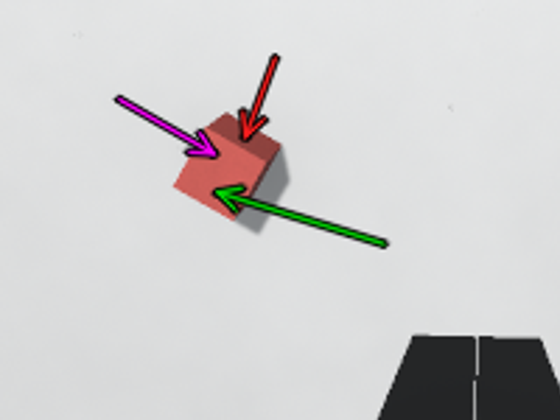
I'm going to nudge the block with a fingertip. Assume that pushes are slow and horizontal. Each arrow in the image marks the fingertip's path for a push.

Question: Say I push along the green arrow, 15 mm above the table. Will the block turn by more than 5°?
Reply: Yes
